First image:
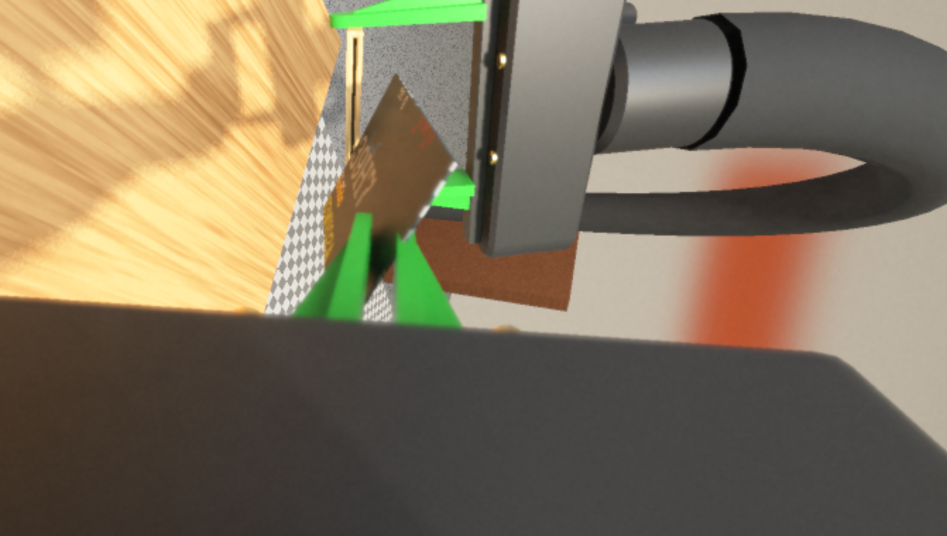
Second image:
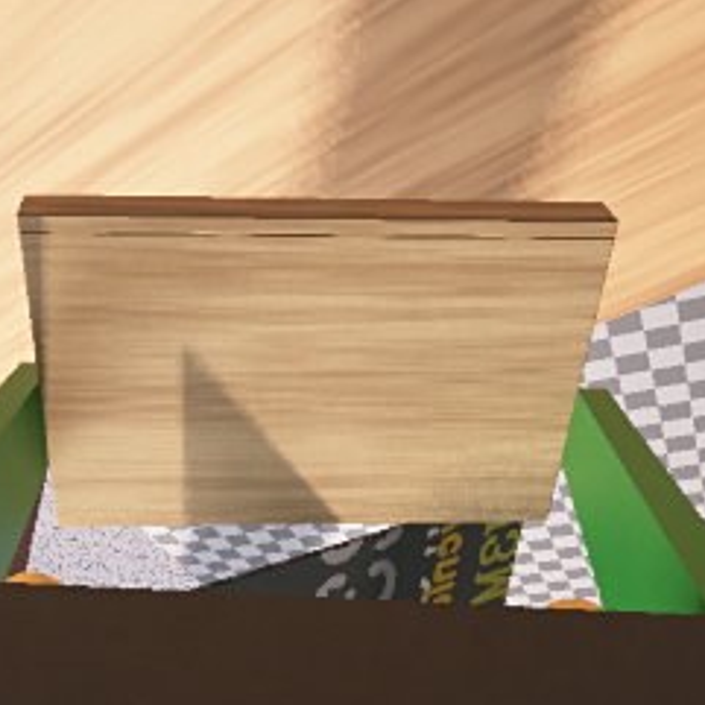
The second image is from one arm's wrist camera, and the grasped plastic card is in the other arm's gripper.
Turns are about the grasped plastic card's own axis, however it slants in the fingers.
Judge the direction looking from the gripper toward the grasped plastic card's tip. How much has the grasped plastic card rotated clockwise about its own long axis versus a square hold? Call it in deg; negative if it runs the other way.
26
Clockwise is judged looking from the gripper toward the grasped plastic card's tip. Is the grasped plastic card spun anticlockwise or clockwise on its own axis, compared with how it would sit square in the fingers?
clockwise
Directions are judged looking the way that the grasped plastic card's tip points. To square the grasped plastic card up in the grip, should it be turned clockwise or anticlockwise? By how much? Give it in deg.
anticlockwise, 26°
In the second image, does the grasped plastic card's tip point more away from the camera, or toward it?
toward
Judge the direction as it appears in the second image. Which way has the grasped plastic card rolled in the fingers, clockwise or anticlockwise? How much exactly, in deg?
anticlockwise, 26°
